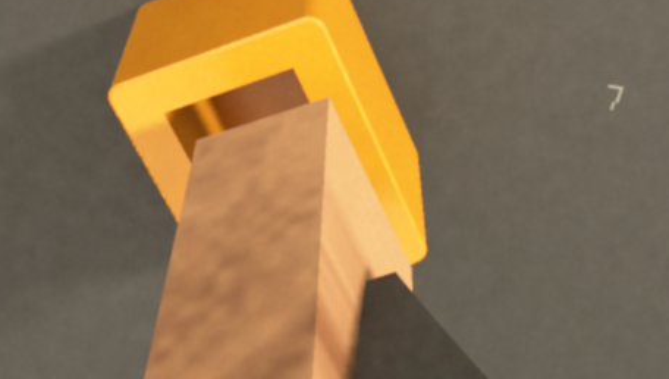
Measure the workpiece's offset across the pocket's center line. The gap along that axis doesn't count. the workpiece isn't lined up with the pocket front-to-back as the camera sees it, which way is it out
forward, toward the camera
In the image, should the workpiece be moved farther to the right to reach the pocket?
No
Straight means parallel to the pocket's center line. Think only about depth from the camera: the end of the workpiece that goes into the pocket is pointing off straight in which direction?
Toward the camera
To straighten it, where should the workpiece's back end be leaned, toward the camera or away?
It should be leaned toward the camera.
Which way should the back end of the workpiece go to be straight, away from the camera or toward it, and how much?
Toward the camera, 3 degrees.
